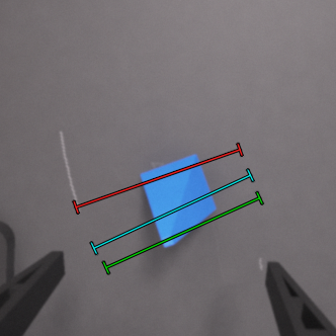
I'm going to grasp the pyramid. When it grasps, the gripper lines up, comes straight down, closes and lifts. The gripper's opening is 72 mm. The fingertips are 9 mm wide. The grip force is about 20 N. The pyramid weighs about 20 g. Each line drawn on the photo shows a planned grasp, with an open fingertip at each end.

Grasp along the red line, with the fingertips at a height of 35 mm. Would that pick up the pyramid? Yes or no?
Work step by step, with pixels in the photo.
Open fingertips: [76, 207] and [239, 149]
Way in: clear.
Between the pads: nothing. They close 4 mm to the side of it.
Answer: No
